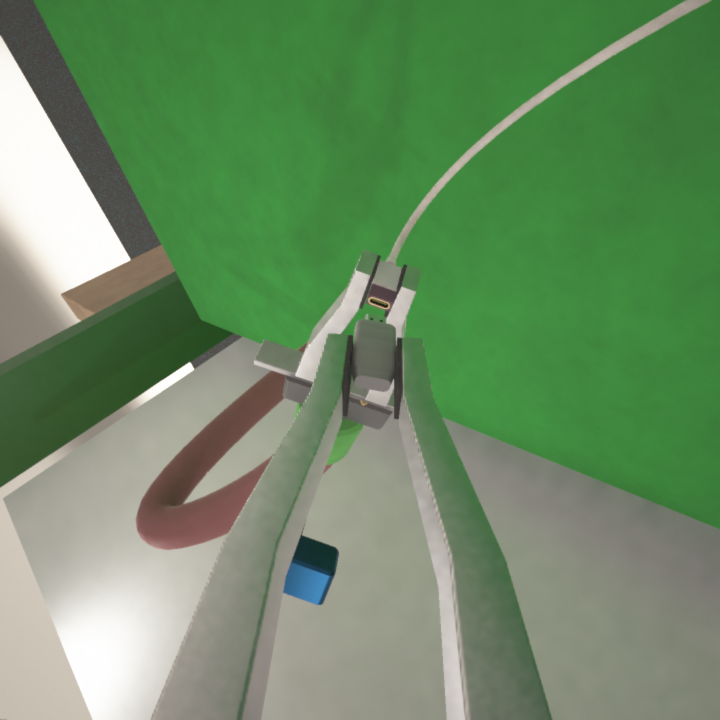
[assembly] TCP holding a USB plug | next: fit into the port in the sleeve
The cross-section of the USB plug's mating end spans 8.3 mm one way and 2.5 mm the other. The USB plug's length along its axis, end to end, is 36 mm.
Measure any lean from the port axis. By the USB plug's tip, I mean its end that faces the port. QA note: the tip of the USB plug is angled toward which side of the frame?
Left

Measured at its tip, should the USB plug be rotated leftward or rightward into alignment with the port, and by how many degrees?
Rightward, 8°

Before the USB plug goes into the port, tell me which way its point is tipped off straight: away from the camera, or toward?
Away

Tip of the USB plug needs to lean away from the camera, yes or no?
No

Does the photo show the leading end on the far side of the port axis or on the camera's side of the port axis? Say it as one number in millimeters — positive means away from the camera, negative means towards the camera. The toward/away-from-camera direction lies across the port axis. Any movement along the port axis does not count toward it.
-12.5

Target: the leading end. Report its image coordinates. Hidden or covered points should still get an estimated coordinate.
(376, 317)

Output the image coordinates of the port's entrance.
(379, 303)

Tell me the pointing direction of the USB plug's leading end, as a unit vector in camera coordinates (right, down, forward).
[0.06, -0.67, 0.74]

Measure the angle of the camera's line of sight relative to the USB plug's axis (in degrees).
36°

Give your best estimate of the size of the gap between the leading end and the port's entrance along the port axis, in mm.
23.2 mm

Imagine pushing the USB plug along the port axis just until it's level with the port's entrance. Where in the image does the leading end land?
(386, 281)
